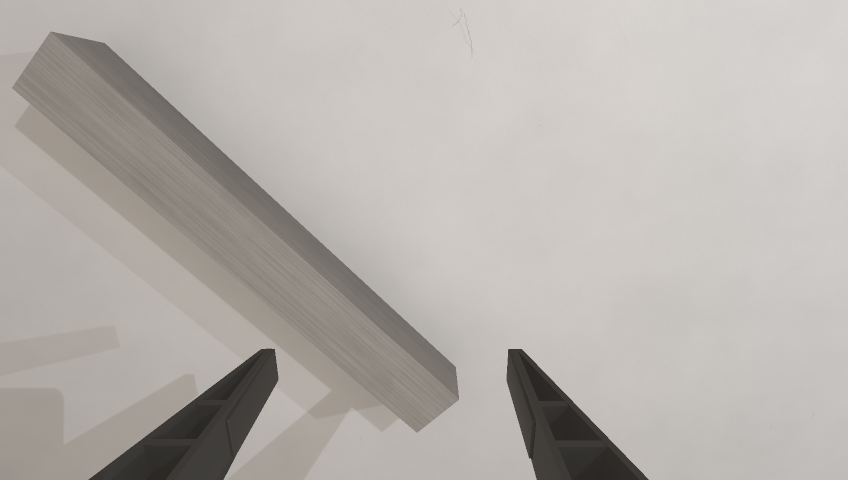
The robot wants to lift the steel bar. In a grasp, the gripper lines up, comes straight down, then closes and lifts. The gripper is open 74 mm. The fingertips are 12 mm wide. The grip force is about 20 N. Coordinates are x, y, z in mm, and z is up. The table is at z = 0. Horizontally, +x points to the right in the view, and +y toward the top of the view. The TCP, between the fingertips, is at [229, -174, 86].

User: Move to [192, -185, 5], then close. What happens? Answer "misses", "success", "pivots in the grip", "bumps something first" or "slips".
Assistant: pivots in the grip

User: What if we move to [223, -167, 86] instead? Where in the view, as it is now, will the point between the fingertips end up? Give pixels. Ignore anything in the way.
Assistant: [373, 345]

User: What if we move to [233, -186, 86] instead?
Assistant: [406, 396]

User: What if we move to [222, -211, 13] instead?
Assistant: [392, 344]
